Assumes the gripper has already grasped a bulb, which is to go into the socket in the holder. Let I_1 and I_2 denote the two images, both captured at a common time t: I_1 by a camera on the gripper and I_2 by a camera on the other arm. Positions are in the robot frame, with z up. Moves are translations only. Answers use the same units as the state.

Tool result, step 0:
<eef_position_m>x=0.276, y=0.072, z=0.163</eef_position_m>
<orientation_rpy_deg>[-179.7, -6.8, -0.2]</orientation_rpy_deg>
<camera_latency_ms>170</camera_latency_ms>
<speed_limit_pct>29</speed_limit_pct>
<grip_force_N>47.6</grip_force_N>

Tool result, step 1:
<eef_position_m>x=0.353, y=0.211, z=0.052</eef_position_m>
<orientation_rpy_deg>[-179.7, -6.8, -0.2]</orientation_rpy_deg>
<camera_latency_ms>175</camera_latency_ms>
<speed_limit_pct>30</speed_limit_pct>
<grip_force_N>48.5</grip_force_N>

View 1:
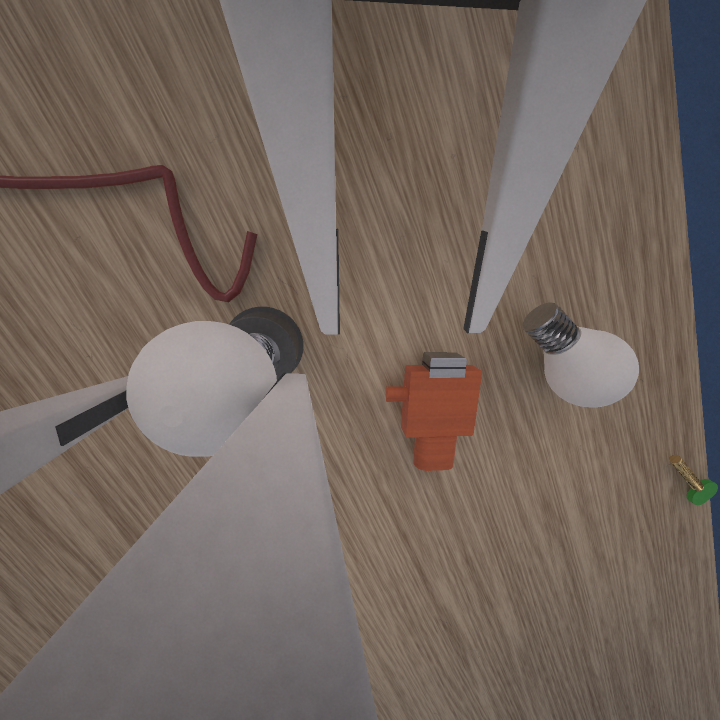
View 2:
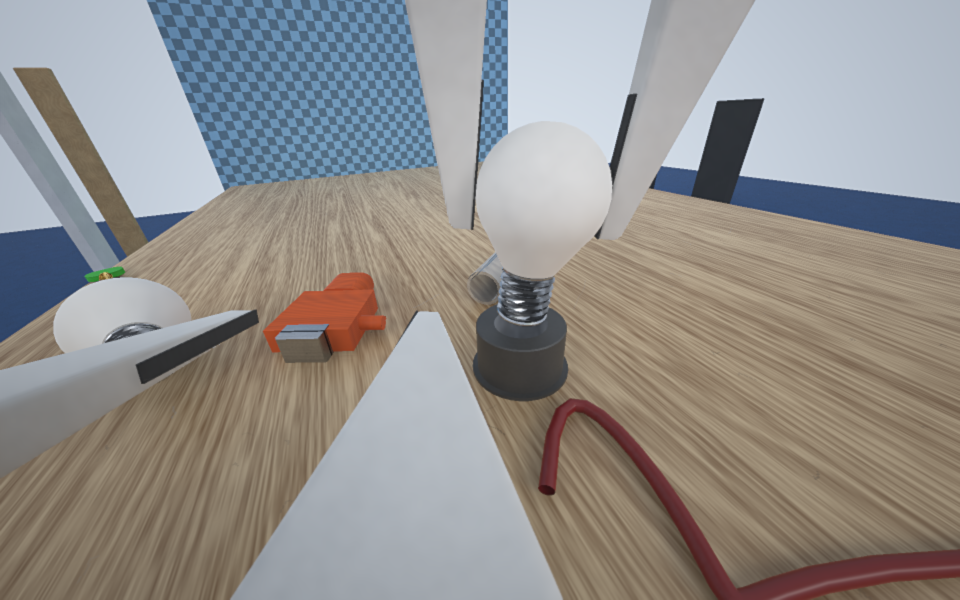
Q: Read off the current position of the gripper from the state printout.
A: x=0.353, y=0.211, z=0.052
